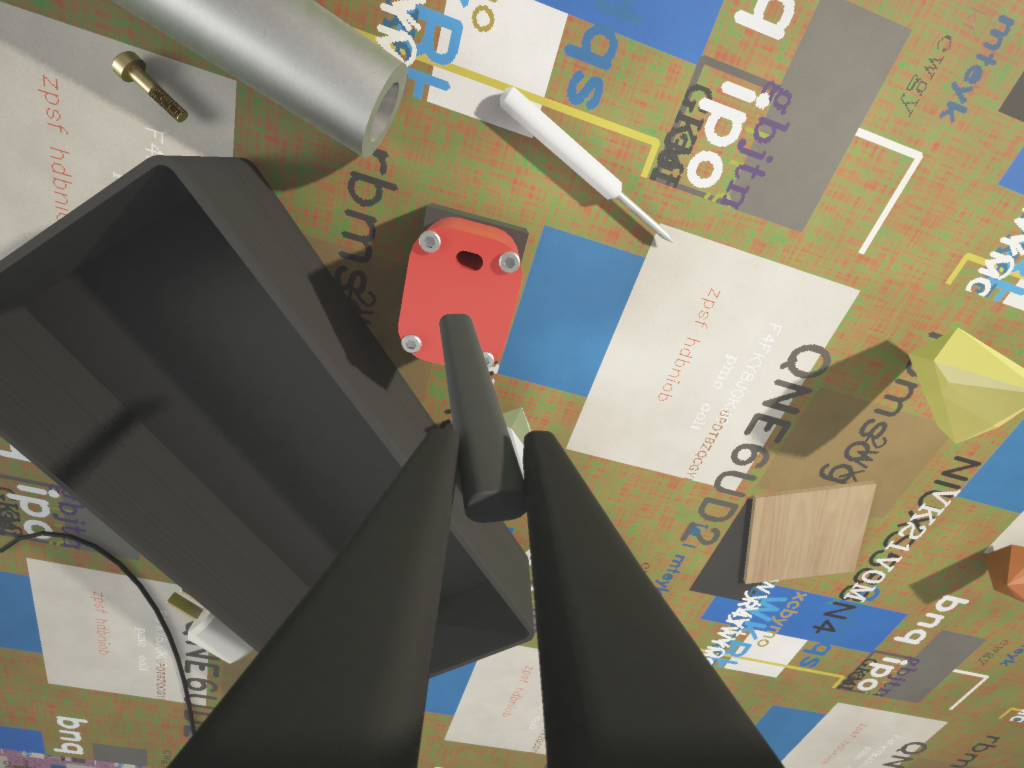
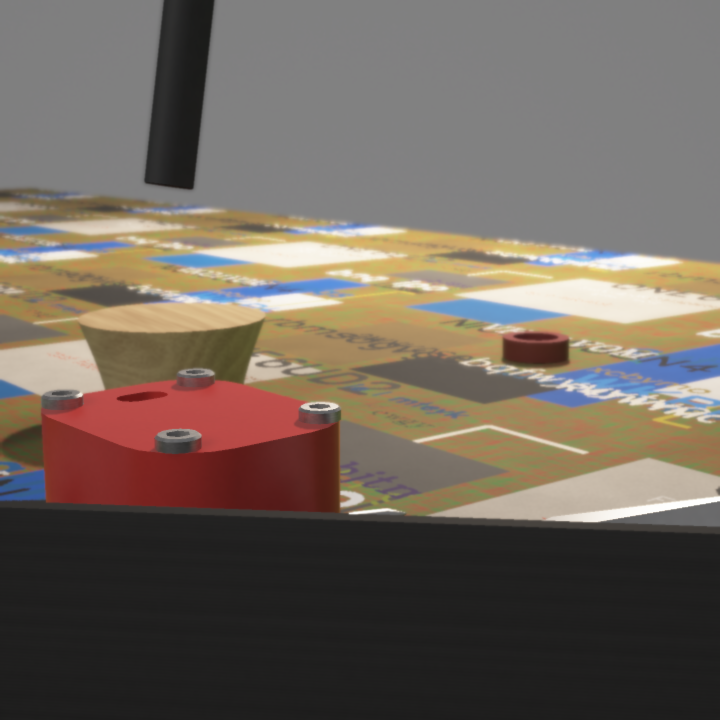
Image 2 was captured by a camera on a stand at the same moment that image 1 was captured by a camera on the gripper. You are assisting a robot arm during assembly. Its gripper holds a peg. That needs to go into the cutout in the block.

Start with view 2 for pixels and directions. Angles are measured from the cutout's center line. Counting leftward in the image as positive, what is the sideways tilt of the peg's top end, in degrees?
-8°

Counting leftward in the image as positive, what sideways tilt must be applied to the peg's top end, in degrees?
8°

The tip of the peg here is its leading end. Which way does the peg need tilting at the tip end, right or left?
Right

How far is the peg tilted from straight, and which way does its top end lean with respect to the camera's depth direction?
5 degrees, top end away from the camera

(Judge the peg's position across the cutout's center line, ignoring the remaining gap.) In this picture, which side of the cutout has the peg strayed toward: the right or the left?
It has strayed toward the right.

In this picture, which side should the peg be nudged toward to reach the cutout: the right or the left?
It should be nudged toward the left.

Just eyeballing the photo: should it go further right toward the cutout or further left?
It should go further left.

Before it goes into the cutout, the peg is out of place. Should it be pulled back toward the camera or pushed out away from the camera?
Pushed out

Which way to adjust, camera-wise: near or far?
Far.
